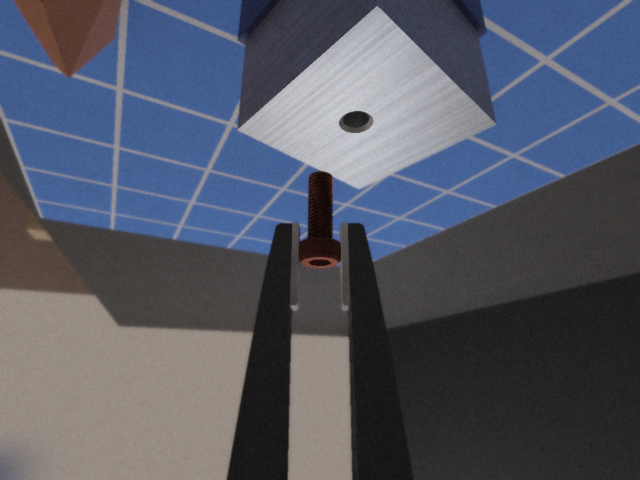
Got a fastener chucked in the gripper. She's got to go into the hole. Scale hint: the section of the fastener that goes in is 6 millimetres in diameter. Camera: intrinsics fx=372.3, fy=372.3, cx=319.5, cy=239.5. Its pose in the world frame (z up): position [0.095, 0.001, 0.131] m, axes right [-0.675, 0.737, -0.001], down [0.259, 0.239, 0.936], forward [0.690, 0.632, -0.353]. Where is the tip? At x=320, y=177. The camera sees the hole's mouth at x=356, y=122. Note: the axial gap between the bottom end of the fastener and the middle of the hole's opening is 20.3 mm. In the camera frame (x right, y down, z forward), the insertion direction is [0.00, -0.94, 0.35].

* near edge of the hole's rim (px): x=356, y=113
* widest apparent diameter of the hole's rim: 27 px
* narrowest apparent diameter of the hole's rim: 17 px
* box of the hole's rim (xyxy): [342, 113, 369, 130]
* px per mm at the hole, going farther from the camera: 2.4
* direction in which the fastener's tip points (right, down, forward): [0.01, -0.93, 0.36]
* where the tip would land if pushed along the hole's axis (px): x=320, y=108

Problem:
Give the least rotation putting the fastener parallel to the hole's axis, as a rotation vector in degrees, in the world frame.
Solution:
[0, 0, 0]

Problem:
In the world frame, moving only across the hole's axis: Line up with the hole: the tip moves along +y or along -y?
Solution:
+y

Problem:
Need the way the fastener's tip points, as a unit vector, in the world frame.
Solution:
[0.00, 0.01, -1.00]

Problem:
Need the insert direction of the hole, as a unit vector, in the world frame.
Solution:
[0.00, 0.00, -1.00]

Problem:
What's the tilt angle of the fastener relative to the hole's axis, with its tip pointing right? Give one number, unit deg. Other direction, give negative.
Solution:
0

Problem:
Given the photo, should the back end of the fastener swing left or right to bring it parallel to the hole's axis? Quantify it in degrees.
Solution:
0°

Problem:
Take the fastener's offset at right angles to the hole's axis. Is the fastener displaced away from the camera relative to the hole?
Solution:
No

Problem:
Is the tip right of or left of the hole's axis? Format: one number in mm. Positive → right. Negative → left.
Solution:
-9.3

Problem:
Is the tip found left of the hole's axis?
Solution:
yes

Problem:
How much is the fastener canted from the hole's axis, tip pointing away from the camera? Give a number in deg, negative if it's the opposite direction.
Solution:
0
